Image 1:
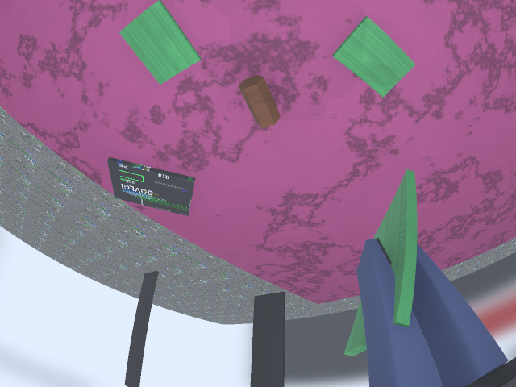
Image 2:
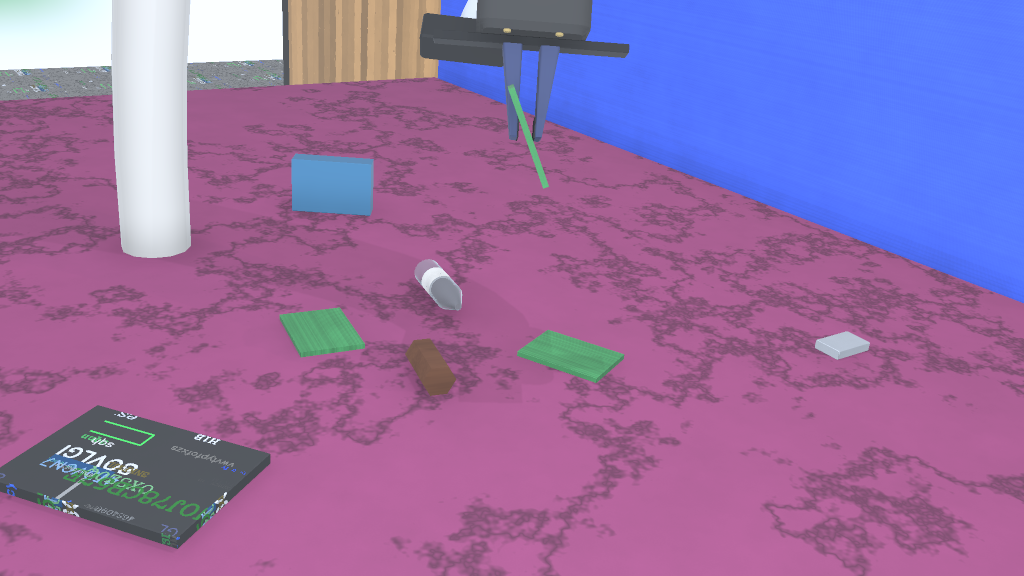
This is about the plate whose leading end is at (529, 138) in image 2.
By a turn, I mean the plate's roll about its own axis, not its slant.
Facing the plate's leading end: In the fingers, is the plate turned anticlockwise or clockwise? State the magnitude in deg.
23.8 deg anticlockwise
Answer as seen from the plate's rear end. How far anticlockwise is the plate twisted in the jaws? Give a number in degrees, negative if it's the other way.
-23.8
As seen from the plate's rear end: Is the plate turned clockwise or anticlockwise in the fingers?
clockwise
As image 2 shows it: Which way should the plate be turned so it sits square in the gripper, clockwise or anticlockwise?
clockwise
